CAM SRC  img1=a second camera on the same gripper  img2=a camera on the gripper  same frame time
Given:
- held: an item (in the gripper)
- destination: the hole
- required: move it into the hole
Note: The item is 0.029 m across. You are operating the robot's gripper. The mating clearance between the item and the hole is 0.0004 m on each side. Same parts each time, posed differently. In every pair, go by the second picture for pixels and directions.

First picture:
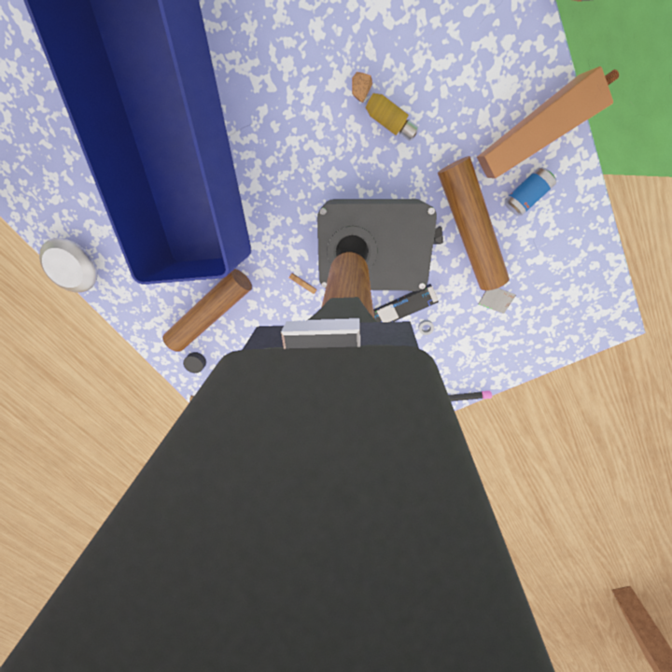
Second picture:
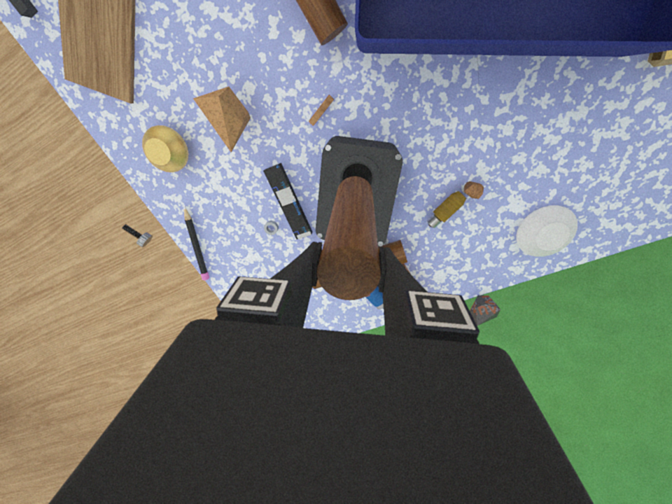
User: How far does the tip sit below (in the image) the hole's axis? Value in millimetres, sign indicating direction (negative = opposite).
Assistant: -1.8
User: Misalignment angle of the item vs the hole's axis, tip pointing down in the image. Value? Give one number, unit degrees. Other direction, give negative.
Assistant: 0

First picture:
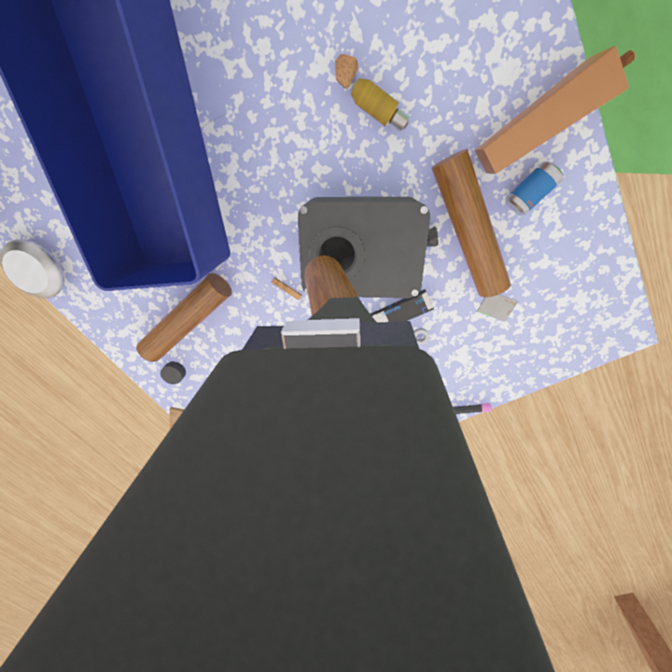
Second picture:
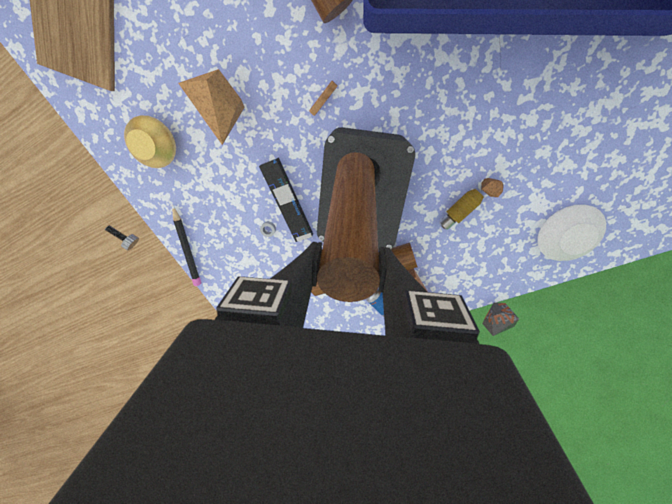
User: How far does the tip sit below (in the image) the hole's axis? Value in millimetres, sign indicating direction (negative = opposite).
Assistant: -9.6
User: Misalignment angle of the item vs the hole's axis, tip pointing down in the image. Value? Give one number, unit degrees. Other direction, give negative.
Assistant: -11

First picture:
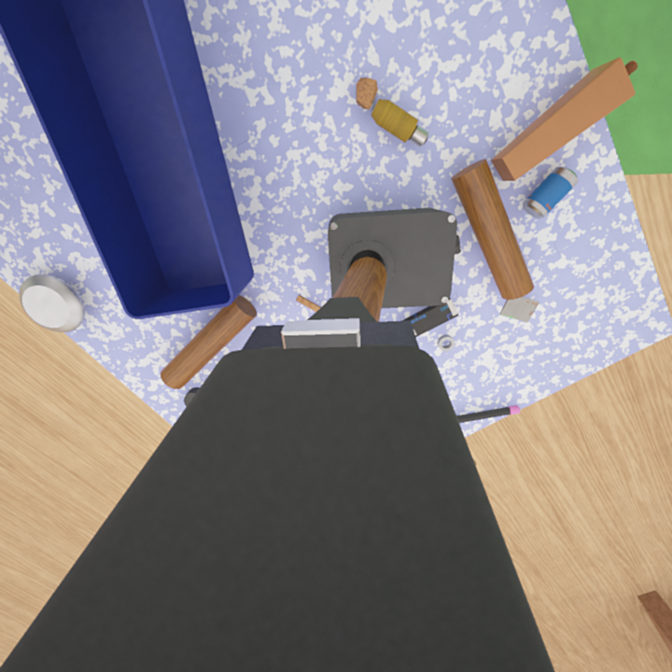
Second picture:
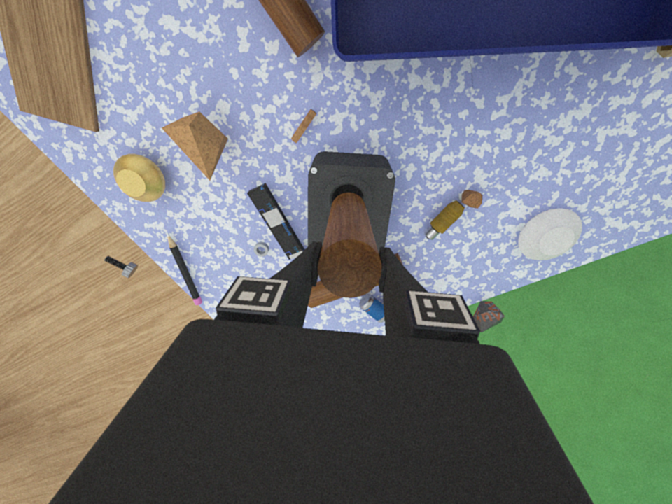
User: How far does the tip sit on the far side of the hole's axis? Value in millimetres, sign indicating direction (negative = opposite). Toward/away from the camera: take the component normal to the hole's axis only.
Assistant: -2.2
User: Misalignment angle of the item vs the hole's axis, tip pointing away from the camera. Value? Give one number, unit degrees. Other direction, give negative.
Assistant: 11

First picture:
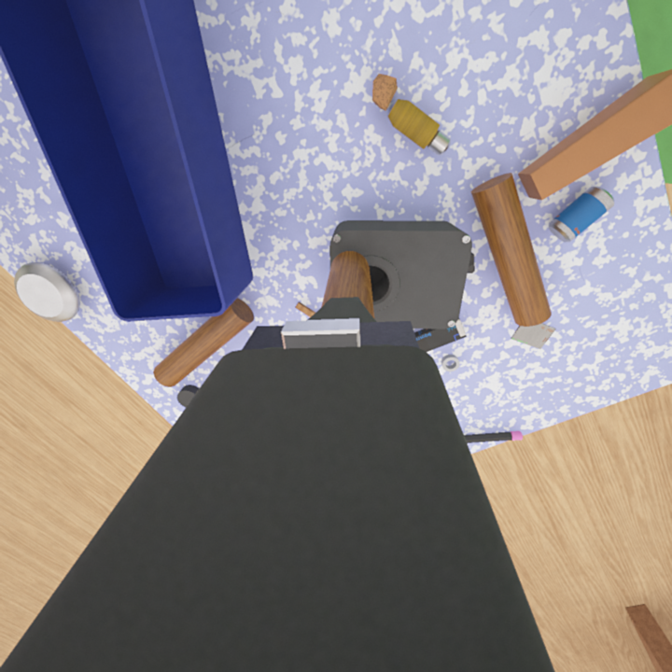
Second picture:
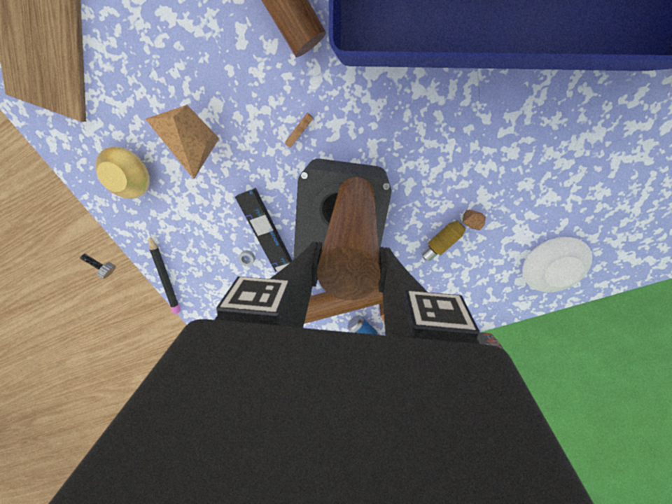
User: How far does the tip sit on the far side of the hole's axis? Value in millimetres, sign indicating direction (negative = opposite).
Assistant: -15.9
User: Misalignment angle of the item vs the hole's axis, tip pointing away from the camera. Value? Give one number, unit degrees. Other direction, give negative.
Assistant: 0
